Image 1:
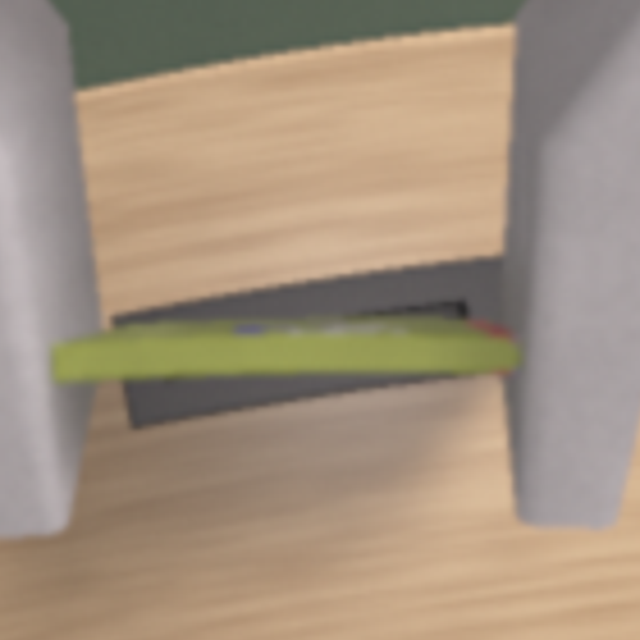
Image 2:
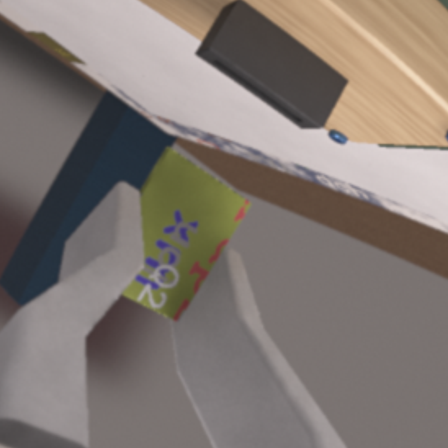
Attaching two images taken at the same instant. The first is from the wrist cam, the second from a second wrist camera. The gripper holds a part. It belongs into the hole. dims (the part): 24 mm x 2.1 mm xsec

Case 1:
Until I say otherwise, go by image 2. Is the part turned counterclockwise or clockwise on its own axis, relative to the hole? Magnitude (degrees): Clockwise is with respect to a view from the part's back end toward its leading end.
9° clockwise
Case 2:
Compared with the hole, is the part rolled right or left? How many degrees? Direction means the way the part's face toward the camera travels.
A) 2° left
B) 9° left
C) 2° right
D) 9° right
D
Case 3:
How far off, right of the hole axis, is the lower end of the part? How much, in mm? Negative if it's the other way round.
0
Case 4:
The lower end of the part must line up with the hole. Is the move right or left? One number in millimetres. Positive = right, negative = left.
0
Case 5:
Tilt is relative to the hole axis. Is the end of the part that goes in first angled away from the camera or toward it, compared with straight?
toward
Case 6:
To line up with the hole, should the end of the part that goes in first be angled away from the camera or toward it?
away
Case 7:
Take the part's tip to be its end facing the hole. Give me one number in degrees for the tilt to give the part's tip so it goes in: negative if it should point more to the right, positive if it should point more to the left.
+2°
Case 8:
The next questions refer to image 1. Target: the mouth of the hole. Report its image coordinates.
[315, 338]
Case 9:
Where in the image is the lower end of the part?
[308, 333]
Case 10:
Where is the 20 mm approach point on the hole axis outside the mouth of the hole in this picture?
[308, 334]
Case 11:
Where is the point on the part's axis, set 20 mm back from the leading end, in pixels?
[295, 345]
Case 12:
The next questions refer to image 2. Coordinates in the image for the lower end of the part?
[211, 175]
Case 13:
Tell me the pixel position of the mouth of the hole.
[258, 91]
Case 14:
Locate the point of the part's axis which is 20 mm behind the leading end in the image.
[163, 253]
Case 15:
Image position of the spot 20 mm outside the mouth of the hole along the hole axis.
[215, 167]
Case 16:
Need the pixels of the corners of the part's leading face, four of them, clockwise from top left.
[167, 146], [170, 147], [252, 203], [247, 201]
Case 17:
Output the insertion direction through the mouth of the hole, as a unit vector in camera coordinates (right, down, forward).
[0.50, -0.87, -0.04]
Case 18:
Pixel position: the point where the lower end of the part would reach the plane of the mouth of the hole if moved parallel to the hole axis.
[259, 91]
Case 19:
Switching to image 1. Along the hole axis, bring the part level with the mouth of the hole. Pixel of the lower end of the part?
[315, 337]
